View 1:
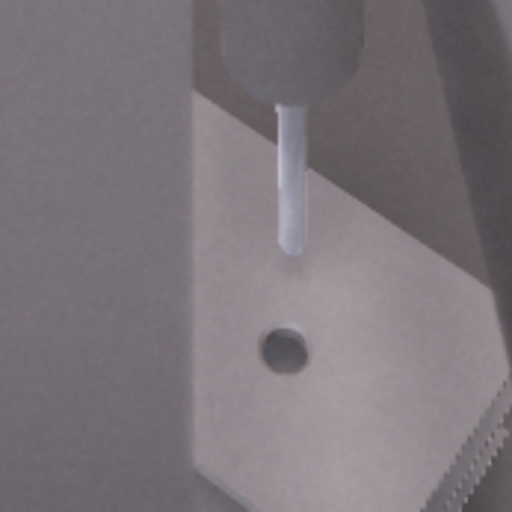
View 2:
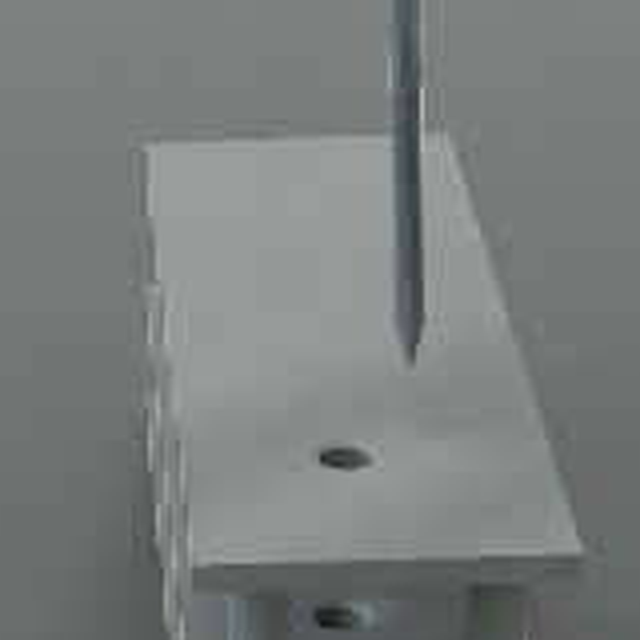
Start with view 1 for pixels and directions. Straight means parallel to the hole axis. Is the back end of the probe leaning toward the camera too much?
Yes

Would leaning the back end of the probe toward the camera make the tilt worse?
Yes

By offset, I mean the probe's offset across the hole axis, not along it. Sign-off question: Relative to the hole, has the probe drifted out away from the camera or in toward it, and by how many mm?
Out away from the camera, 6.2 mm

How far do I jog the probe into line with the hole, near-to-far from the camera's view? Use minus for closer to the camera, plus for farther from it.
-6.2 mm

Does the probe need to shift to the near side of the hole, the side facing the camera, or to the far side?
near

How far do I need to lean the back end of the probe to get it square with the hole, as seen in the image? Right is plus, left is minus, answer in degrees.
2°

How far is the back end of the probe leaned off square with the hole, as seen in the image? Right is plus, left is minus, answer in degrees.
-2°
